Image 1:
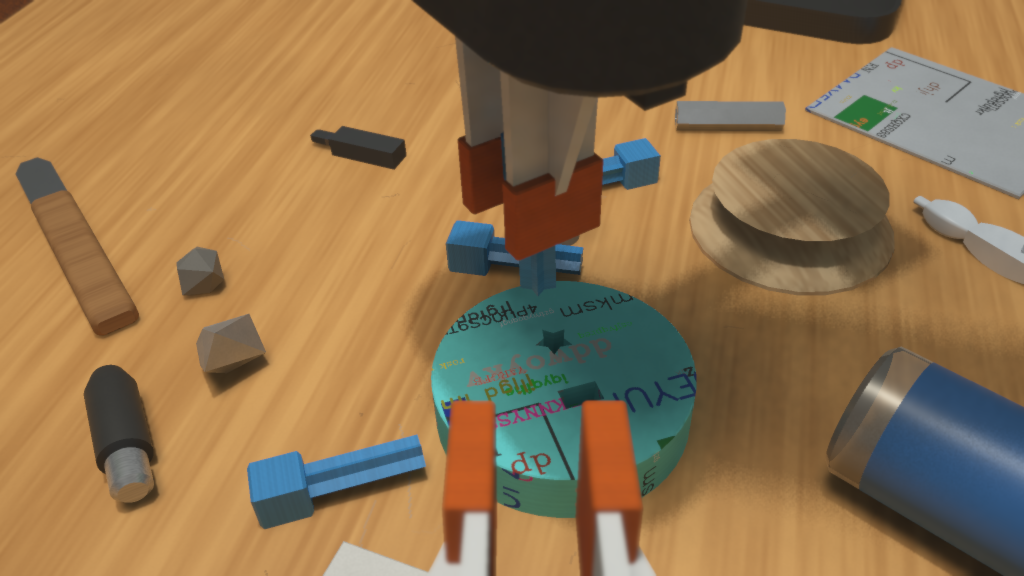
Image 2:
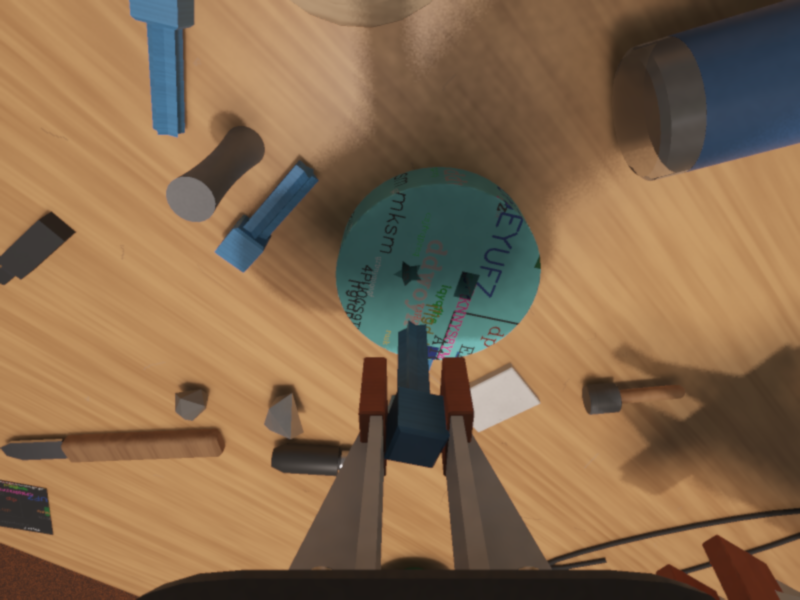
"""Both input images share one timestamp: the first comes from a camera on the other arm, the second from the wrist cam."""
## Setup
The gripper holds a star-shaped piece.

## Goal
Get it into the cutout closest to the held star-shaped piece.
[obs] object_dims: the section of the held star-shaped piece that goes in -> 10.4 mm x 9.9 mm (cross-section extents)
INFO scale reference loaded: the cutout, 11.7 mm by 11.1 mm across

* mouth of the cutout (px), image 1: (553, 340)
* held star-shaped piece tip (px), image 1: (538, 283)
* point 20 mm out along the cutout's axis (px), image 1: (554, 294)
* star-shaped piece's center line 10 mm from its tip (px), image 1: (537, 258)
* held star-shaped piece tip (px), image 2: (413, 331)
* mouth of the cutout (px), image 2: (408, 273)
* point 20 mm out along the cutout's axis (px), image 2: (409, 301)
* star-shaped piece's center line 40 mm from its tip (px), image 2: (415, 421)
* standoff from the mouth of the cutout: 28.9 mm
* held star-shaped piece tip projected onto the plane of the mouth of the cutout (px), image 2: (412, 287)
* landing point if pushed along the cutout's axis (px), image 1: (539, 351)

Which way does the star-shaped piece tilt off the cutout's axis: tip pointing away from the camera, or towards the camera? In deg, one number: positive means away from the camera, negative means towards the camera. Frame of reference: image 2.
-1

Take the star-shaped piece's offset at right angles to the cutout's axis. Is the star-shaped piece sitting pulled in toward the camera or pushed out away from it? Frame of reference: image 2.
Pushed out away from the camera, 6.6 mm.

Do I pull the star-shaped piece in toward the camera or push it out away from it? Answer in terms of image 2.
Pull it in toward the camera, 6.6 mm.

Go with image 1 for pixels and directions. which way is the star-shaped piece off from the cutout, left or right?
left

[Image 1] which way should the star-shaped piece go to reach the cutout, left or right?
right
